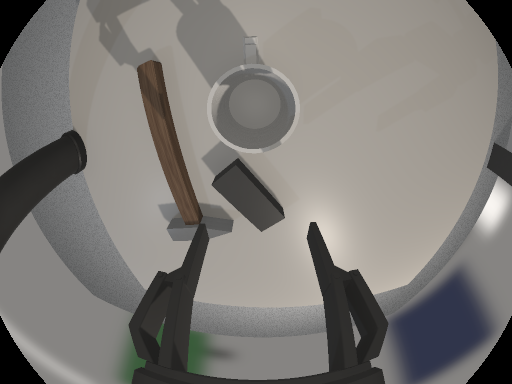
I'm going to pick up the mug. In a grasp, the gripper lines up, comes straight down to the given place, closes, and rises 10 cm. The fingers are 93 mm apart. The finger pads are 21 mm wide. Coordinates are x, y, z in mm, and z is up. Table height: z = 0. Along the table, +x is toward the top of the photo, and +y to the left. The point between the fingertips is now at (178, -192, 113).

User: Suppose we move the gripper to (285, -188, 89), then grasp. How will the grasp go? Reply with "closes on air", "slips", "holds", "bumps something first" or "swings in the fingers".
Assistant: holds

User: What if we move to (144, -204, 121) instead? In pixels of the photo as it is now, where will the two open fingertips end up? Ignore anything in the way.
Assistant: (223, 261) and (314, 259)

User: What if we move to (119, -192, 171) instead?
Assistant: (208, 314) and (306, 313)

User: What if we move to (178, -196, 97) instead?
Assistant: (214, 221) and (308, 219)

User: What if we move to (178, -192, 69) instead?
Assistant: (216, 204) and (299, 203)
